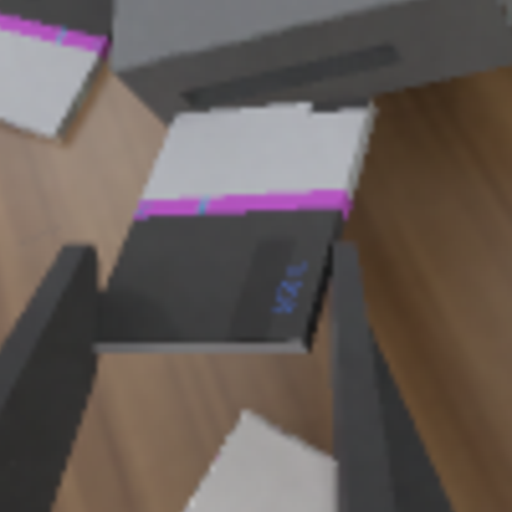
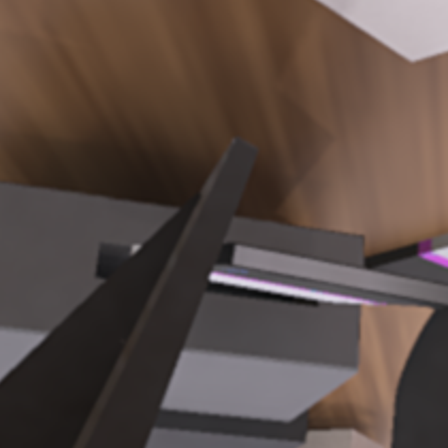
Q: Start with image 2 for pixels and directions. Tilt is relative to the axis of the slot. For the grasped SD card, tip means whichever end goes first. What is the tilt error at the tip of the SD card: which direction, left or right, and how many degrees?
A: Left, 8°

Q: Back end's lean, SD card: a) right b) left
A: a

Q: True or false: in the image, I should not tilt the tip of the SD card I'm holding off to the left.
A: True

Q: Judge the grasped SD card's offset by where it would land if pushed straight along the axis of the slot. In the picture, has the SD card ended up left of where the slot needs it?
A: No

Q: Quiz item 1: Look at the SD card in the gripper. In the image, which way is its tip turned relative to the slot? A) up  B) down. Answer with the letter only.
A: A

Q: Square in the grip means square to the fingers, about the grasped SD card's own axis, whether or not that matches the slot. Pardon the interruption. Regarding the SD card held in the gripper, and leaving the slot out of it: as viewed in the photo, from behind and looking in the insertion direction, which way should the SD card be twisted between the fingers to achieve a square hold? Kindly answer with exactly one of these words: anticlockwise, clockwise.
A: clockwise

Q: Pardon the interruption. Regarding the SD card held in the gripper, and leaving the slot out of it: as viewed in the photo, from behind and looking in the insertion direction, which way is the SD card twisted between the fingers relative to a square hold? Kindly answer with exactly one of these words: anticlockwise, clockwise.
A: anticlockwise

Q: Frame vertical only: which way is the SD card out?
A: Toward the bottom

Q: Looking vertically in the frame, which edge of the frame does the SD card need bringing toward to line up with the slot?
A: The top edge
